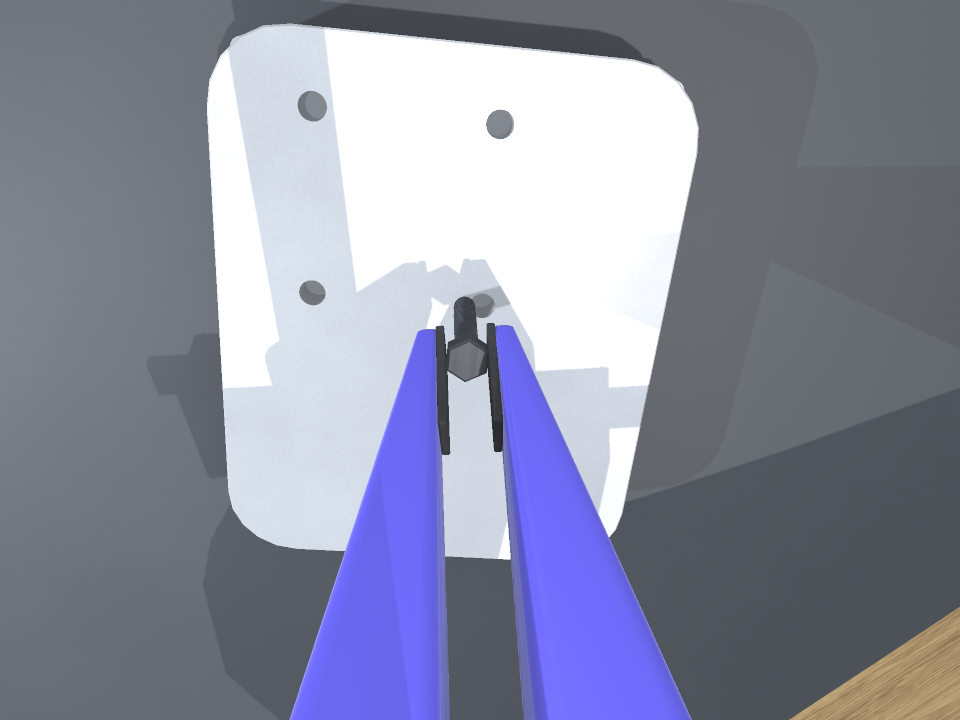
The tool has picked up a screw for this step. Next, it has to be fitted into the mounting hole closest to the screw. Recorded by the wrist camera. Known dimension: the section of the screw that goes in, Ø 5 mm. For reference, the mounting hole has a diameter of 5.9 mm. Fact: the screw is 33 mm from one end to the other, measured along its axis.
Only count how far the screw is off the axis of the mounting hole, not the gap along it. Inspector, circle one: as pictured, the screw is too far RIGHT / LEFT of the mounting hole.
Left
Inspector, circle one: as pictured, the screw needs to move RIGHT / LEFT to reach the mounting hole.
Right
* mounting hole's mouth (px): (482, 305)
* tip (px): (464, 306)
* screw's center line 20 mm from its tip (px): (466, 337)
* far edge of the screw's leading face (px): (465, 316)
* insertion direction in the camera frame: [-0.04, -0.39, 0.92]
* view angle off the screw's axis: 19°
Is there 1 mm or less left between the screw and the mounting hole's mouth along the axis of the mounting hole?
yes
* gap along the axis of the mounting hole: 0 mm
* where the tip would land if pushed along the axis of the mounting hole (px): (464, 306)
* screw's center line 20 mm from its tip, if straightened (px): (466, 337)
